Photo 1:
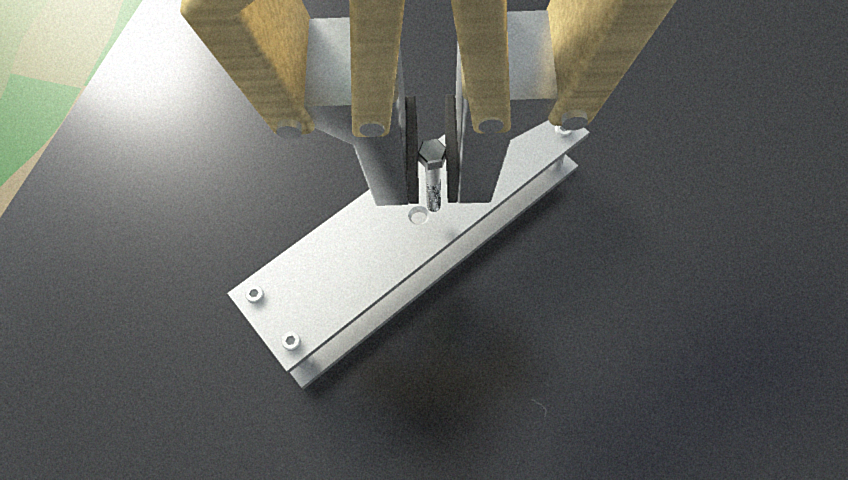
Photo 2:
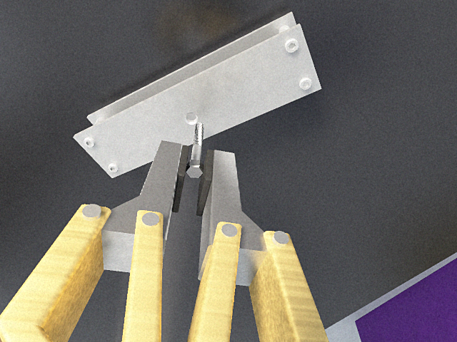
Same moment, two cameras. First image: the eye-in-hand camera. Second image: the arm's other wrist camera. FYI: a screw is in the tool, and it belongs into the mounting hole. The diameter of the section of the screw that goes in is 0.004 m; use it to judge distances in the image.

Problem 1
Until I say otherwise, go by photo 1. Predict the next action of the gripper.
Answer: Tilt the screw's rear end 3° away from the camera, pivoting on its leading end. Move the screw 4.4 mm left. Then slide it straight in.
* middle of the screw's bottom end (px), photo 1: [433, 206]
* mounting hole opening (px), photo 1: [418, 215]
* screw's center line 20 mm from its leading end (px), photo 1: [432, 171]
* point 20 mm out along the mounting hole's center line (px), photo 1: [415, 179]
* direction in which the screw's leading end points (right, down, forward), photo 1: [0.03, 0.39, 0.92]
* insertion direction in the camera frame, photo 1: [0.04, 0.44, 0.90]
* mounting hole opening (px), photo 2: [191, 118]
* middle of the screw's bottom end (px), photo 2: [199, 126]
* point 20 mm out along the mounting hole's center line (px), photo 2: [186, 143]
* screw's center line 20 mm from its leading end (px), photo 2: [196, 154]
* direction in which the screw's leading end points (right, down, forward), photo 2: [0.00, -0.67, 0.74]
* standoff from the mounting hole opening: 5.1 mm
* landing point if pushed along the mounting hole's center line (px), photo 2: [200, 120]
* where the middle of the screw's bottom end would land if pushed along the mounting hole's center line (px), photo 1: [434, 214]
